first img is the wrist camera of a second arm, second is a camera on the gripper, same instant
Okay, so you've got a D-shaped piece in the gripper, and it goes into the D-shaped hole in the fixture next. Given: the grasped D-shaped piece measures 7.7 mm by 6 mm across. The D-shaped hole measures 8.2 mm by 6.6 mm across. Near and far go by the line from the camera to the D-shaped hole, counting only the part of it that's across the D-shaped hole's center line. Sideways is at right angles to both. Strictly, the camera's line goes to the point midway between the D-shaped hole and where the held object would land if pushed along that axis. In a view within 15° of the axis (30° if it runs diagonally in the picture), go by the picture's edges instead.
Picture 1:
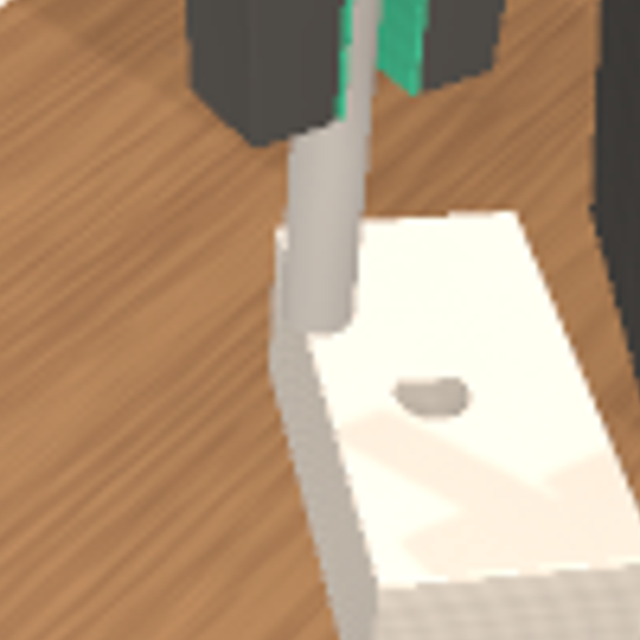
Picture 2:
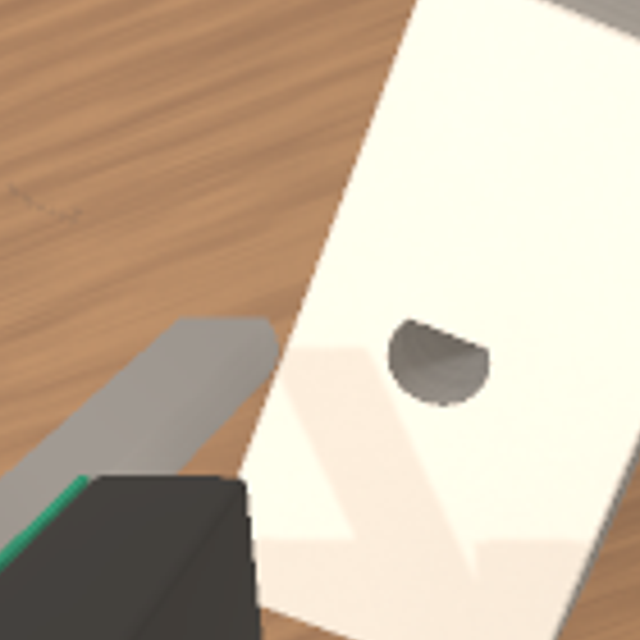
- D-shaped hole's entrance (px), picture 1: x=432, y=394
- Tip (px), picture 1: x=317, y=312
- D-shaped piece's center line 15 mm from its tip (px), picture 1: x=325, y=194
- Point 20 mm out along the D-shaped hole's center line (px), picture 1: x=450, y=245
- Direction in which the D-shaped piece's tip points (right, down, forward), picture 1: [-0.04, 0.76, 0.65]
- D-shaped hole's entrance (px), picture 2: x=438, y=359
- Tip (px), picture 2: x=226, y=345
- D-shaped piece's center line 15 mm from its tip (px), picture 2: x=133, y=435
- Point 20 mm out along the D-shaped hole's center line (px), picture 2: x=349, y=475
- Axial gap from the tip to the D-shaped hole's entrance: 11.6 mm
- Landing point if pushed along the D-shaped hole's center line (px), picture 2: x=286, y=285
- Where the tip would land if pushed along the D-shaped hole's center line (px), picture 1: x=311, y=397
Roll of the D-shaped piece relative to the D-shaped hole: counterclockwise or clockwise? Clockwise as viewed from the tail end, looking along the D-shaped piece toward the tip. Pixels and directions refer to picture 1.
Counterclockwise
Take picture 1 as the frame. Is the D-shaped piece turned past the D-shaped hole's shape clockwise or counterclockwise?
counterclockwise
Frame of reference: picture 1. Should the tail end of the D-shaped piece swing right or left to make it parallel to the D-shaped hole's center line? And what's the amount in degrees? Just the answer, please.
0°
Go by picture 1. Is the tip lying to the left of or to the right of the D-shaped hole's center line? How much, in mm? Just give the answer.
12.9 mm left
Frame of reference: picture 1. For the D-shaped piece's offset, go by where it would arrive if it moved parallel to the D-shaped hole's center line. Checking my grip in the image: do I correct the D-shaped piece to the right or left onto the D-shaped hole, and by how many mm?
Right, 12.9 mm
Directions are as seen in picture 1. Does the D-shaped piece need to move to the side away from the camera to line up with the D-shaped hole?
Yes
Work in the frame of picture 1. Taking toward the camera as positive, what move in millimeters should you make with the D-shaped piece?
-2.3 mm
